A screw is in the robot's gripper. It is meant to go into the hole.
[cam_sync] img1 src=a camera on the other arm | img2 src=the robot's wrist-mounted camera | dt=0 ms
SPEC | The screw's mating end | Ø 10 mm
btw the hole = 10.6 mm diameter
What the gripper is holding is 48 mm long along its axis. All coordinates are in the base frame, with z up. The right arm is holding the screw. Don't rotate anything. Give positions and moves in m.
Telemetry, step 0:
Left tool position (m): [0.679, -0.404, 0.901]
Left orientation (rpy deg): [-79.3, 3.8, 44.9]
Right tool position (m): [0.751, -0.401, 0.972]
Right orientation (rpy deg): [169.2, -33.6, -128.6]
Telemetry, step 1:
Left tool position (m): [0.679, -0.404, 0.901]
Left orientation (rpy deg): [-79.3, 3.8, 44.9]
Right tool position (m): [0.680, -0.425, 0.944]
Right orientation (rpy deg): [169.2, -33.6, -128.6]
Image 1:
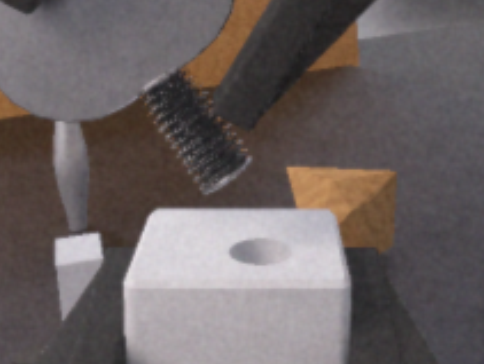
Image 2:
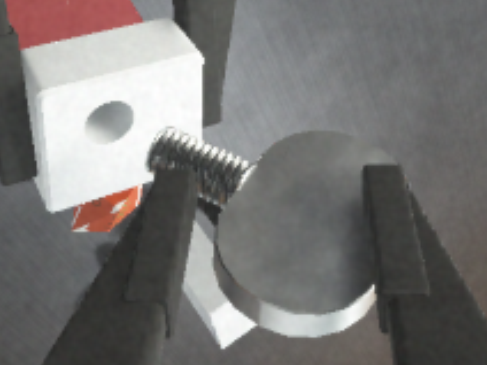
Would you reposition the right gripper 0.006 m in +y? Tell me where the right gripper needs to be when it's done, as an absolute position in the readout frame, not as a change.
[0.680, -0.419, 0.944]
